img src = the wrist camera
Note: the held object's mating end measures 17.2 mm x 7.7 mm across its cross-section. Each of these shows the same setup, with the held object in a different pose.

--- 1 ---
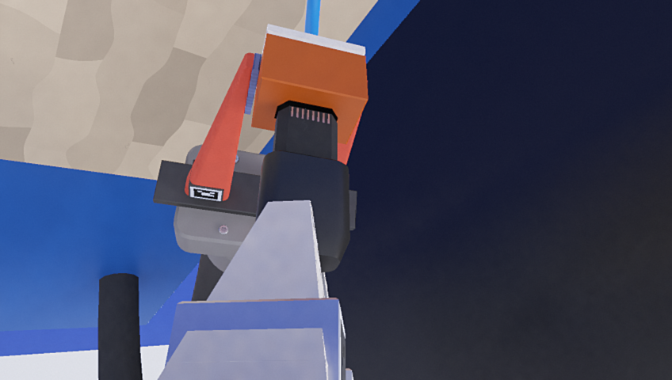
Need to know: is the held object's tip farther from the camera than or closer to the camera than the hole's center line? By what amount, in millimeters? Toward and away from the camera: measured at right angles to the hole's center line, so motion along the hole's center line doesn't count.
0.0 mm
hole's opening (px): (307, 114)

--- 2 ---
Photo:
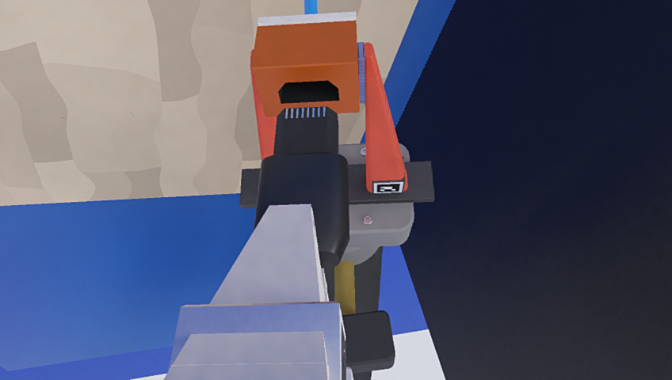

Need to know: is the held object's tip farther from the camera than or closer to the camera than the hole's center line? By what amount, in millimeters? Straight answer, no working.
0.0 mm
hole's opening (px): (308, 92)

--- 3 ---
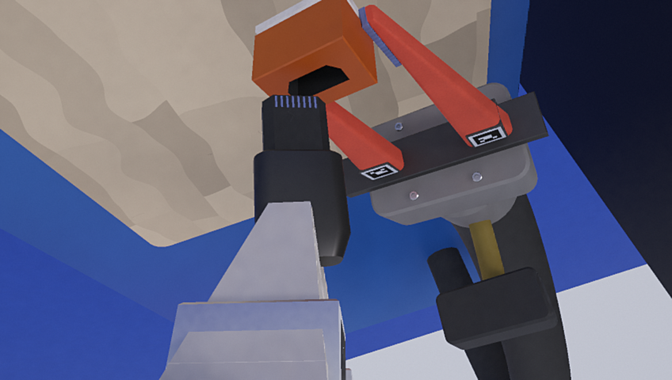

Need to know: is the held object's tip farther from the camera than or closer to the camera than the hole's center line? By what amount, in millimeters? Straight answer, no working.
1.1 mm closer
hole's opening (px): (315, 82)

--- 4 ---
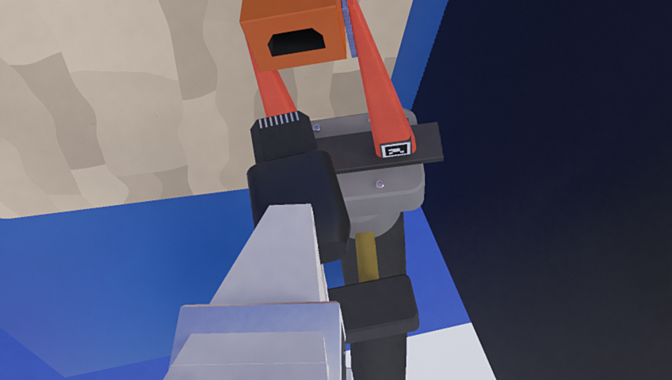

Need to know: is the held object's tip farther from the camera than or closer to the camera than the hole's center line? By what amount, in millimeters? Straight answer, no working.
5.4 mm farther
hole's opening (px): (295, 42)

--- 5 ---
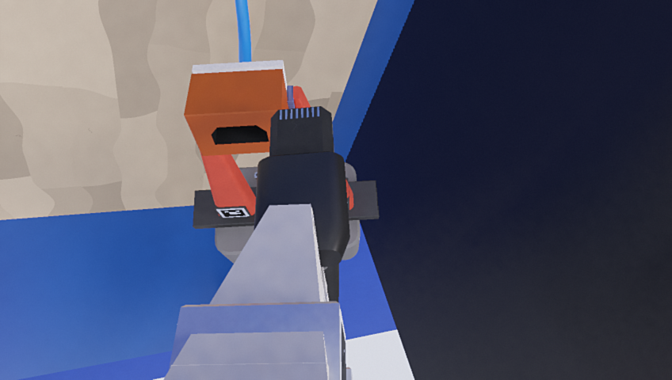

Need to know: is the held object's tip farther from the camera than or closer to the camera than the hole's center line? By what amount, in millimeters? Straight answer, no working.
19.0 mm closer
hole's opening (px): (239, 134)

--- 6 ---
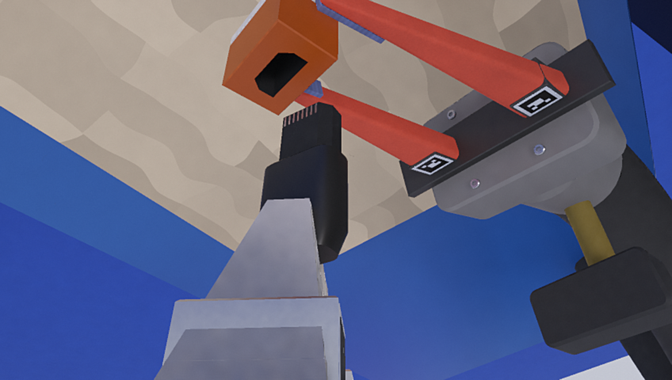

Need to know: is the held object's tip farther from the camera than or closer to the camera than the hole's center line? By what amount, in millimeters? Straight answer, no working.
4.4 mm farther
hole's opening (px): (278, 73)

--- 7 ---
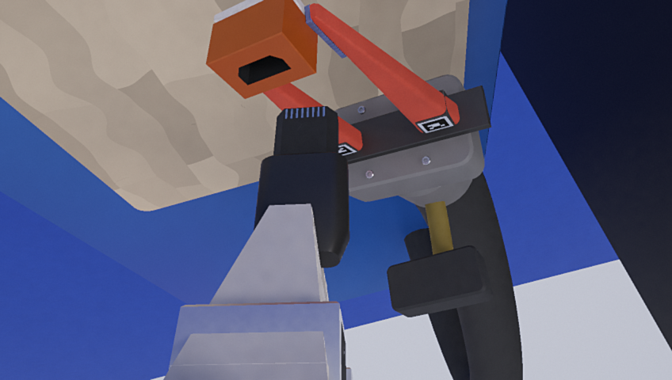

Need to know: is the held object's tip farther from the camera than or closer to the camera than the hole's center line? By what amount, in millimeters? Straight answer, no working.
12.0 mm closer
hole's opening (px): (261, 69)

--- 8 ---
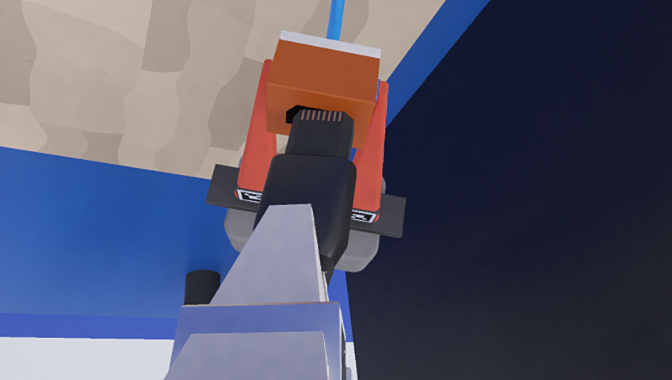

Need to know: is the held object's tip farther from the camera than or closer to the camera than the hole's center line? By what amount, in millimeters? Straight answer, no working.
0.5 mm closer
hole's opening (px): (317, 118)
